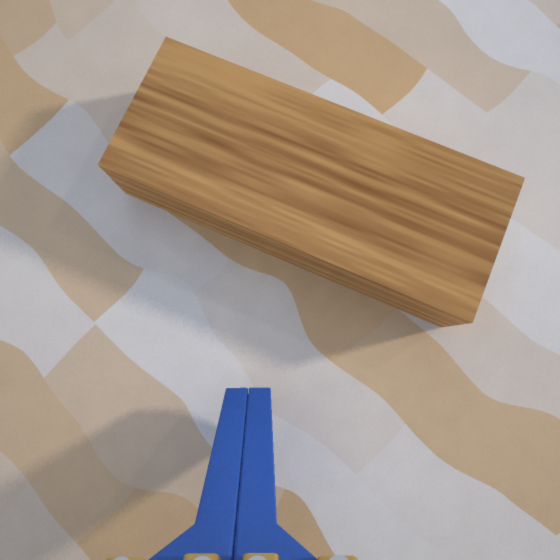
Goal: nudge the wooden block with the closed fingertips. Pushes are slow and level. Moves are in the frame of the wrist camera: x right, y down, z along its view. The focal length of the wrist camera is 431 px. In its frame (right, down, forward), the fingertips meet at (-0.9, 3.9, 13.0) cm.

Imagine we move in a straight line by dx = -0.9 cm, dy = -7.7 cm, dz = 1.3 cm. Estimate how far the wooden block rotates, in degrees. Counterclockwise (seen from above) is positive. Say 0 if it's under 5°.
-25

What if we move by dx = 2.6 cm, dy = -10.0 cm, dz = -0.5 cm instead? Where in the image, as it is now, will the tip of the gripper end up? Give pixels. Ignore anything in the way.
(338, 70)

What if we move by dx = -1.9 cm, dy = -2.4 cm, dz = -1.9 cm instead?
(170, 340)
